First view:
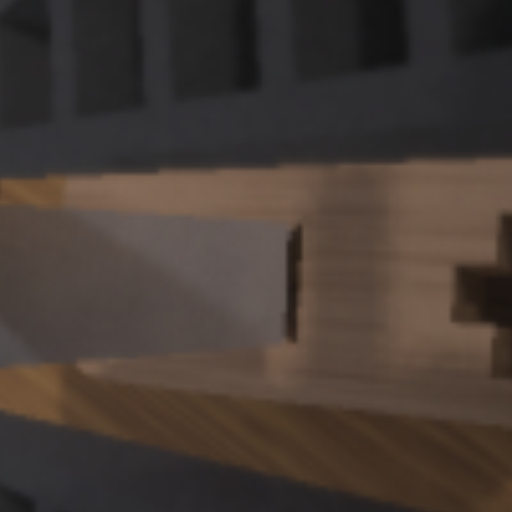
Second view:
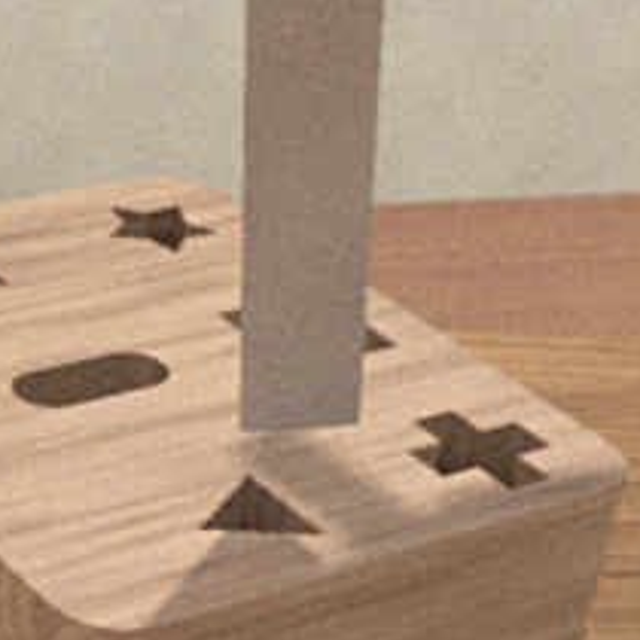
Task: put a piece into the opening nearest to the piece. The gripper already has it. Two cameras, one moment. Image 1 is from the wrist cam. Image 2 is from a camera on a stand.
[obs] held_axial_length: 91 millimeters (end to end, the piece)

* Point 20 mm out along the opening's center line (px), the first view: (224, 276)
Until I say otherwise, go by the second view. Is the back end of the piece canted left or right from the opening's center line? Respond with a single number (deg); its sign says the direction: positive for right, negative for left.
-5.8
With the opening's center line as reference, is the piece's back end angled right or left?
Left
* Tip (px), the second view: (294, 413)
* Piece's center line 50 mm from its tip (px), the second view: (307, 40)
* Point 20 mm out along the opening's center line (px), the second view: (280, 368)
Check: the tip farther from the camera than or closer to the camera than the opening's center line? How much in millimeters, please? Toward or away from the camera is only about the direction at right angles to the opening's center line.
Farther, 2.0 mm
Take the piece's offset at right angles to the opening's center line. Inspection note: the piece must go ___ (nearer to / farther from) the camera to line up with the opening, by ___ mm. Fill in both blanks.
Nearer to, 2.0 mm
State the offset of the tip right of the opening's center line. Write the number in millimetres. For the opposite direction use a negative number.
2.6
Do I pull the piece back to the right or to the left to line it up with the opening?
left
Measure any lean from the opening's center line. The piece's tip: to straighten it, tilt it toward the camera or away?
Toward, by 9.2°.
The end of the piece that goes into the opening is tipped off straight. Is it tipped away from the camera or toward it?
away
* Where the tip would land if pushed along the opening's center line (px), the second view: (279, 506)
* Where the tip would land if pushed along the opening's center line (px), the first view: (289, 285)
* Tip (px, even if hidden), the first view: (262, 282)
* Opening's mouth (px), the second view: (257, 511)
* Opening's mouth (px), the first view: (269, 282)
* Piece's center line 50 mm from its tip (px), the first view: (31, 283)
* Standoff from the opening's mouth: 13.3 mm
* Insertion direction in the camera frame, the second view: [-0.11, 0.83, 0.54]
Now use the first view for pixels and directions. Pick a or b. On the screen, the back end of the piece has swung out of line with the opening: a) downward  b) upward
a
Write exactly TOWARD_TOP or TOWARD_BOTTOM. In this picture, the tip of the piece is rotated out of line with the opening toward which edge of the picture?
TOWARD_TOP
